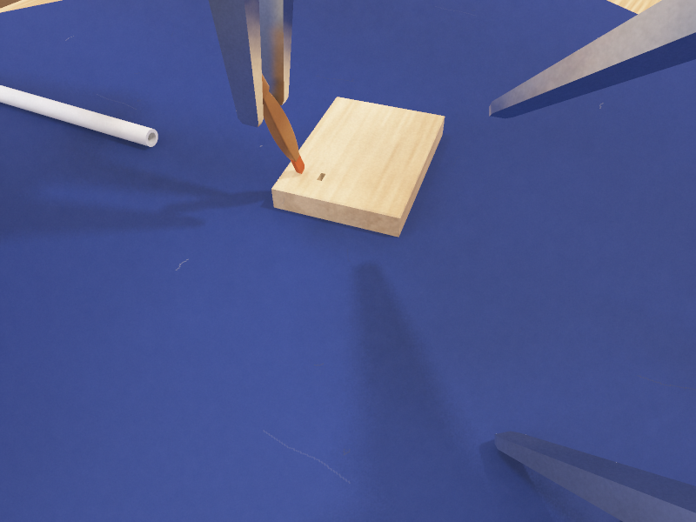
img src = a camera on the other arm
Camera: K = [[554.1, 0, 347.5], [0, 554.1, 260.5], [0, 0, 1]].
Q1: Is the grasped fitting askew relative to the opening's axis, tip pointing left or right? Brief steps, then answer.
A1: Tip at (302, 171)
30 mm back along its center line: (268, 105)
If it were straight, that would be at (294, 87)
The difference has a component of 26.8 px left
At about 3.53 px/mm, that's 26.8 / 3.53 = 7.6 mm
Its top leans asin(7.6 / 30) = 15° that way, so its tip points right
Answer: Right
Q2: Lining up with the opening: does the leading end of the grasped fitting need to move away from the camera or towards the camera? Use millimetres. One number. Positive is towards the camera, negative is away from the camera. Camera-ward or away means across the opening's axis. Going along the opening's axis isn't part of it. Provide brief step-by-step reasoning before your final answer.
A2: Tip at (302, 171), opening at (321, 176)
Gap along the axis ≈ 0.5 mm
Pushed straight in, it lands at (302, 172)
Its miss has a component of 5.4 px away from the camera
Scale that way ≈ 1.89 px/mm
Offset = 5.4 / 1.89 = 2.9 mm
Answer: 2.9
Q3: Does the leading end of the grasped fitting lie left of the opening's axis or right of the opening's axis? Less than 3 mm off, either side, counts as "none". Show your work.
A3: Tip at (302, 171), opening at (321, 176)
Gap along the axis ≈ 0.5 mm
Pushed straight in, it lands at (302, 172)
Its miss has a component of 18.8 px left
Scale that way ≈ 3.07 px/mm
Offset = 18.8 / 3.07 = 6.1 mm
Answer: Left
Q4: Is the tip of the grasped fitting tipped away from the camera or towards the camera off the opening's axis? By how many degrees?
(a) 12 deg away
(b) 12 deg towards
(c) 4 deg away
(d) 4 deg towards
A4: a
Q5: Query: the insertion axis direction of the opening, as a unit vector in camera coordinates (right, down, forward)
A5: [0.01, 0.69, 0.73]
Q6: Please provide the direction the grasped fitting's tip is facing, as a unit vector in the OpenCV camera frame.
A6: [0.24, 0.49, 0.84]
